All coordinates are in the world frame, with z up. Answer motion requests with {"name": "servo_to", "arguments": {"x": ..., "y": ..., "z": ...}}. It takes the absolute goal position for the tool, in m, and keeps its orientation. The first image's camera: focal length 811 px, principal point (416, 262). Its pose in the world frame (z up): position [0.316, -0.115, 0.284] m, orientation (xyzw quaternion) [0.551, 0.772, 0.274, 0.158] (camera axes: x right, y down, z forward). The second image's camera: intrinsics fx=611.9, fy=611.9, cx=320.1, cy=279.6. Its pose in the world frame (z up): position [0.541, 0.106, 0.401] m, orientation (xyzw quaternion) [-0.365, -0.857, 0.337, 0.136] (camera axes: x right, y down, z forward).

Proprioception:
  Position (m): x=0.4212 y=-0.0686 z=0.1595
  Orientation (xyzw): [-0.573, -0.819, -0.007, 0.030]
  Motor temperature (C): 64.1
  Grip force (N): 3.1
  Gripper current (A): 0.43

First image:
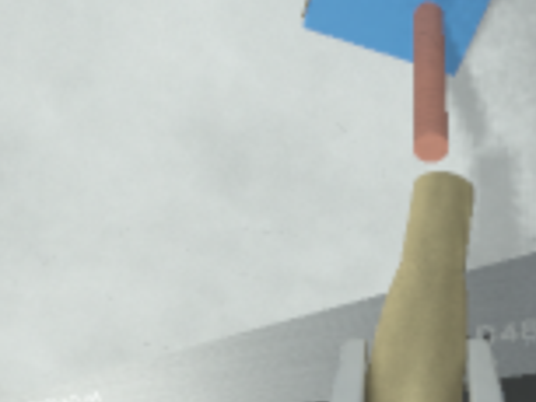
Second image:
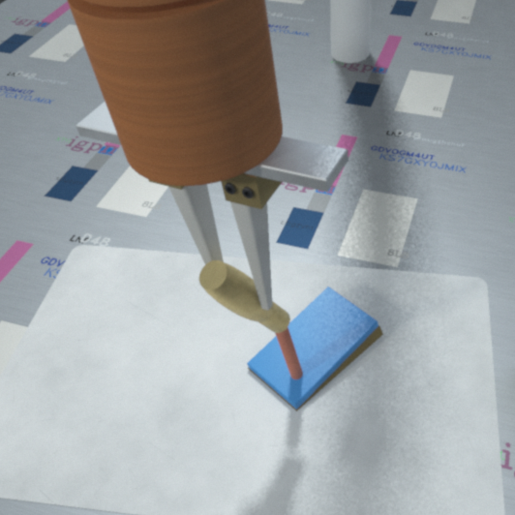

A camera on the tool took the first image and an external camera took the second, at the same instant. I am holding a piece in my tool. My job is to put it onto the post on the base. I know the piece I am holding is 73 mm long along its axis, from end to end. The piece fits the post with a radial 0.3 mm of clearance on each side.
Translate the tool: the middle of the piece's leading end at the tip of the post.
{"name": "servo_to", "arguments": {"x": 0.4179, "y": -0.0723, "z": 0.1489}}
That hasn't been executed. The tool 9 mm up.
{"name": "servo_to", "arguments": {"x": 0.4212, "y": -0.0686, "z": 0.1685}}
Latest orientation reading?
[-0.573, -0.819, -0.007, 0.030]
